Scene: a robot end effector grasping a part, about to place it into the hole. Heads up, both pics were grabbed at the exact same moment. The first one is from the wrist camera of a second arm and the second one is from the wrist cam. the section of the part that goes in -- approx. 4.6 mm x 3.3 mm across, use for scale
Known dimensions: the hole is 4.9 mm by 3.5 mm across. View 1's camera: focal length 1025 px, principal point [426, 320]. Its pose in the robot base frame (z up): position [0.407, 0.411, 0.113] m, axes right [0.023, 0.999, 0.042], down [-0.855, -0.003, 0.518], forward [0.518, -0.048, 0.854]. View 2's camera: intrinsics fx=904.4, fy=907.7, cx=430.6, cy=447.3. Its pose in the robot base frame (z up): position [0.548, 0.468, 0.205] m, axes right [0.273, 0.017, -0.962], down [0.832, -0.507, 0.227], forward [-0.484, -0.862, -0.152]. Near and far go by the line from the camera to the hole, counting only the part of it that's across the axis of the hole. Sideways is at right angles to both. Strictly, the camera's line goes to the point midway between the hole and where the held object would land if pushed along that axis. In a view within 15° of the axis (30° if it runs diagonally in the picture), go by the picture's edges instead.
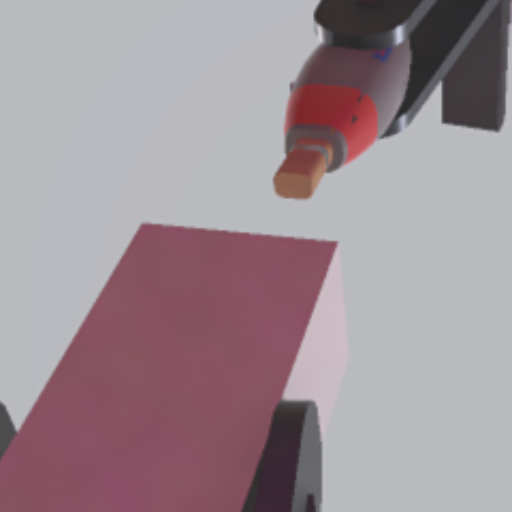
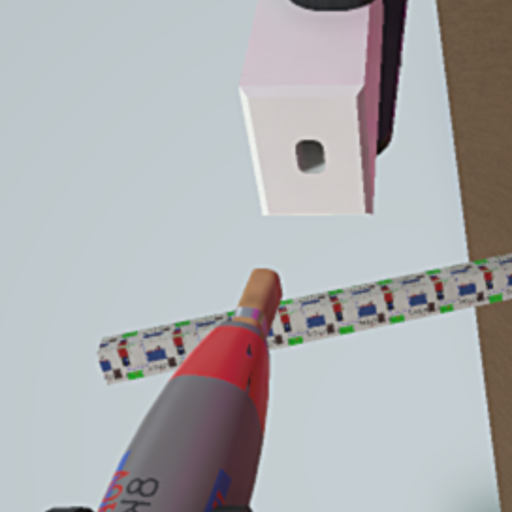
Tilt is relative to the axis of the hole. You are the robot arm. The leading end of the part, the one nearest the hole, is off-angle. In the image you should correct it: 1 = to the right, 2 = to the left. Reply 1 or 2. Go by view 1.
1
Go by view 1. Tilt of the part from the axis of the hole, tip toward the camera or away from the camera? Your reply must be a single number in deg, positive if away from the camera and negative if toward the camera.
-9
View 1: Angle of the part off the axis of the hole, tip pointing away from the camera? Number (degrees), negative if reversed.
-9
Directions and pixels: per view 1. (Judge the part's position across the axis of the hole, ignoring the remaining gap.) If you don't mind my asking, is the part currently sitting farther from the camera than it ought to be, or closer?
farther
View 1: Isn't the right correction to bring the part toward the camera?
Yes
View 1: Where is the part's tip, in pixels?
[292, 186]
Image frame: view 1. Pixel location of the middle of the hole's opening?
[254, 284]
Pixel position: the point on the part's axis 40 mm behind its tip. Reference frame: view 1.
[365, 64]
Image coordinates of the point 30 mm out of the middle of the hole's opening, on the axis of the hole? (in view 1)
[327, 116]
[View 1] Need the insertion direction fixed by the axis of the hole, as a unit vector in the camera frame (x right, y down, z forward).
[-0.16, 0.68, -0.71]
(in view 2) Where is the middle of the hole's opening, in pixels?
[310, 157]
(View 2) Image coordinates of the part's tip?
[267, 283]
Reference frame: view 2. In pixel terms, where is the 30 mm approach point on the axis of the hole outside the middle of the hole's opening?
[289, 329]
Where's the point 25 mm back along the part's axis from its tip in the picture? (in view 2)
[197, 461]
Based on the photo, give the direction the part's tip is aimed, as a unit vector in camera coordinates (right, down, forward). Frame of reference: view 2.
[0.16, -0.78, 0.60]
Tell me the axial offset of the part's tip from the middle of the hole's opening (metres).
0.0206 m
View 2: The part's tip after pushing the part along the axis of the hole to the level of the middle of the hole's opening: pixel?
[284, 172]
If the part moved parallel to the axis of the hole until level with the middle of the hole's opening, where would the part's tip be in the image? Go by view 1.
[238, 309]
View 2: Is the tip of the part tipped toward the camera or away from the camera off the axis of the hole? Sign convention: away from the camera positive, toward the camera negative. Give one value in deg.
-3
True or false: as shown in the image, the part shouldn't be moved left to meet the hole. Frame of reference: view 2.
True
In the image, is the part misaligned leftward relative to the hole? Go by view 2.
Yes
